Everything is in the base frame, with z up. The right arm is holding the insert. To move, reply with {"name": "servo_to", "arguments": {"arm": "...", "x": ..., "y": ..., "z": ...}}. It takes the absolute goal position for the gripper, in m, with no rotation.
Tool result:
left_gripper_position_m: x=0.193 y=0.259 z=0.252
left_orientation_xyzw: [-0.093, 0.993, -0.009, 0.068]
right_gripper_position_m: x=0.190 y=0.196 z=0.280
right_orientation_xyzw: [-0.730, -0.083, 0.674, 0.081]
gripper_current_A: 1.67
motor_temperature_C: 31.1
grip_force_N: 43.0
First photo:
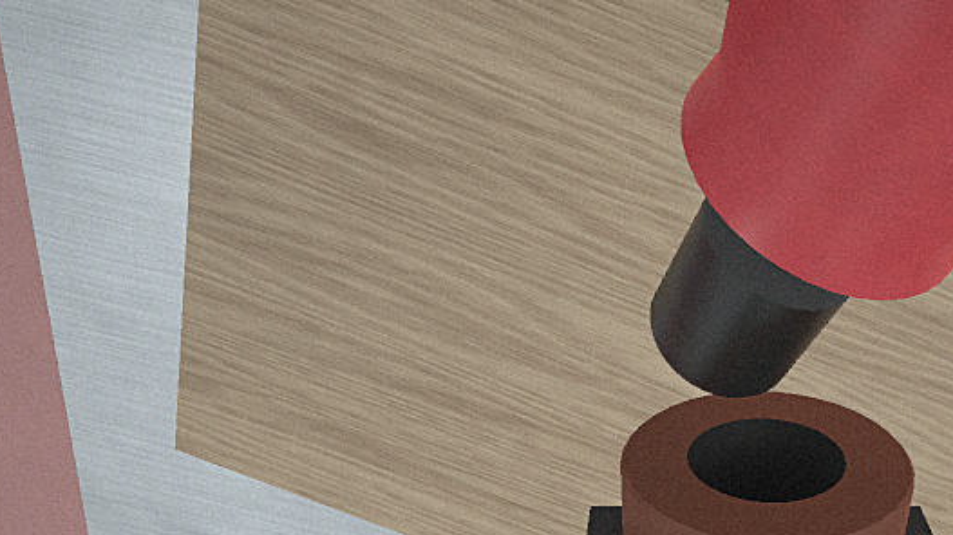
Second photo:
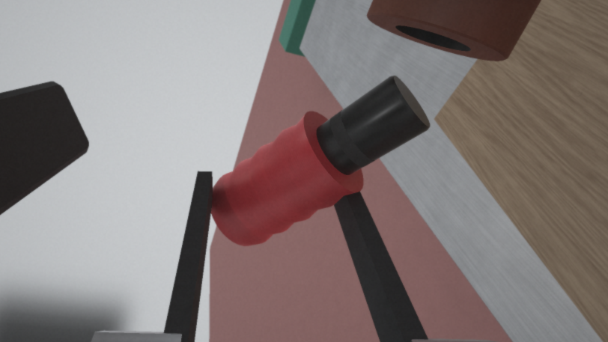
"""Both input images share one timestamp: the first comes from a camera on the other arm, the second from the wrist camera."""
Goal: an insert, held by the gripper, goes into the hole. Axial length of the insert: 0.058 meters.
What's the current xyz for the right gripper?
x=0.190 y=0.196 z=0.280
